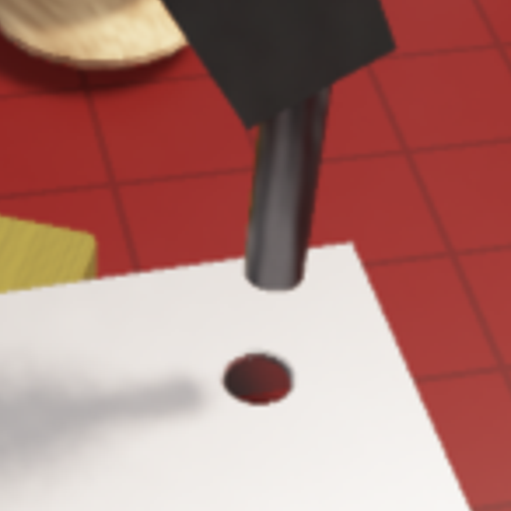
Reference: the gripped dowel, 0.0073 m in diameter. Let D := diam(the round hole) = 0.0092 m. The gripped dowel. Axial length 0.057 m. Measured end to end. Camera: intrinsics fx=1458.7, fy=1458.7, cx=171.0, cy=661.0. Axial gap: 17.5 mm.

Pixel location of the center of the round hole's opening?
(257, 377)
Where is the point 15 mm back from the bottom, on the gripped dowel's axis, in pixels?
(287, 161)
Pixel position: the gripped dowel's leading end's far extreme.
(276, 253)
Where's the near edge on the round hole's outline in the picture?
(254, 403)
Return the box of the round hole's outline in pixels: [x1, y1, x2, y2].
[222, 350, 293, 403]
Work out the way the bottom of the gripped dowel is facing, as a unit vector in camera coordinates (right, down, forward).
[-0.04, 0.60, 0.80]
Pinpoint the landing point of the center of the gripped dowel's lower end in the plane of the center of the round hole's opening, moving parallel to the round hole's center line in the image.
(260, 376)
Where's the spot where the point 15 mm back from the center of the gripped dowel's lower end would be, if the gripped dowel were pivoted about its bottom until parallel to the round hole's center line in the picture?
(287, 167)
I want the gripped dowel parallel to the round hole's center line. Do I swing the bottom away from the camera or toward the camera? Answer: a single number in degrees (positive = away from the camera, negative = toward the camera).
+4
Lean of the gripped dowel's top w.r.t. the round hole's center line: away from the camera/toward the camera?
Away
